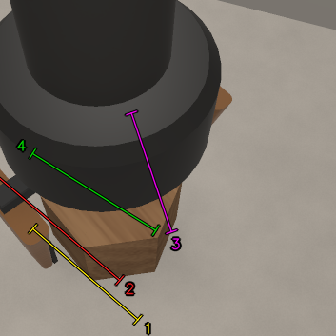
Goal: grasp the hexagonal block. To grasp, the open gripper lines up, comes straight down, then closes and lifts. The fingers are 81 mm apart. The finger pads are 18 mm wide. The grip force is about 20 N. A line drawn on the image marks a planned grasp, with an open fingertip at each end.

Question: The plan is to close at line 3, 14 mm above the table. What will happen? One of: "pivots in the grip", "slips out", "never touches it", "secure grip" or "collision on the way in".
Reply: collision on the way in
